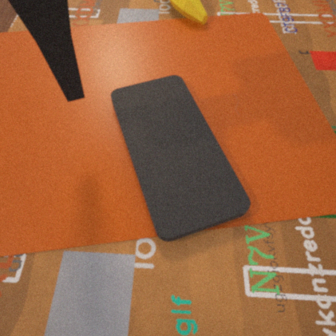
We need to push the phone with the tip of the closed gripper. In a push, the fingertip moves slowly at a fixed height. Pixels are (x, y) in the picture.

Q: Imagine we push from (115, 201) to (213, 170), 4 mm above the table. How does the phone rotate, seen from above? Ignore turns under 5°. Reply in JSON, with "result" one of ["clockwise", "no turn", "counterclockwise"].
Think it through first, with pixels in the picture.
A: In the picture, it goes mostly right.
The center of mass is at (171, 144).
The push's line passes below the center of mass.
Pushing right, below the center of mass, turns it counterclockwise.
Answer: {"result": "counterclockwise"}
